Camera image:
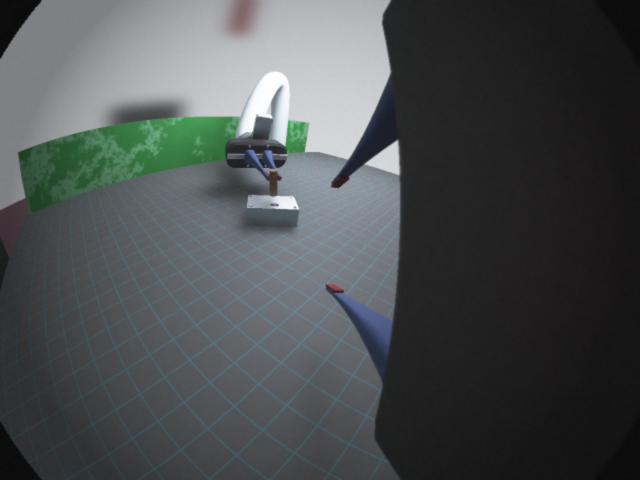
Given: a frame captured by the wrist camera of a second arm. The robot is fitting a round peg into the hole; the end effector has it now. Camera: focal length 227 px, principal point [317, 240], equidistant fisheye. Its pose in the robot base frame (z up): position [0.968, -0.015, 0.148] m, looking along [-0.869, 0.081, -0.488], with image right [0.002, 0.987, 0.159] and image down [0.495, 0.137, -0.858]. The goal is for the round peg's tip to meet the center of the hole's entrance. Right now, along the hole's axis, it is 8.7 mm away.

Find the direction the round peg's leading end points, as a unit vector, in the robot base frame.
[-0.09, 0.07, -0.99]
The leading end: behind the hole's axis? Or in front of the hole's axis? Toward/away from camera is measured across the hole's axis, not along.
Behind
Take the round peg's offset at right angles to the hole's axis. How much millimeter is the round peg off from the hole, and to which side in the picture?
3 mm to the left
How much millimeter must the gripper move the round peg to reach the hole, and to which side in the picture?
3 mm to the right
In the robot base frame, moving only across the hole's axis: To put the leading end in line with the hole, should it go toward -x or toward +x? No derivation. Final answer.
+x
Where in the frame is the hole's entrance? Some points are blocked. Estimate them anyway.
[274, 204]
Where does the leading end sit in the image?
[273, 195]
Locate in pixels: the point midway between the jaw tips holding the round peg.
[274, 178]
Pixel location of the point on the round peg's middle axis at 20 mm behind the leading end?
[273, 182]
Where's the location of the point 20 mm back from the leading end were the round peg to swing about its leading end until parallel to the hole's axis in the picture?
[274, 182]
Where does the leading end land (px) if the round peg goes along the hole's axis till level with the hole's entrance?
[272, 200]
